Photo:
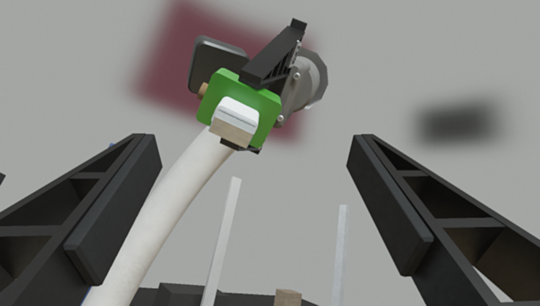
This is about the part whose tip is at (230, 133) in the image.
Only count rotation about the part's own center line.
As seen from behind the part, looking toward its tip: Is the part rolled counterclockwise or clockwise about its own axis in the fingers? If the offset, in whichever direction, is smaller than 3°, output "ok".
Counterclockwise
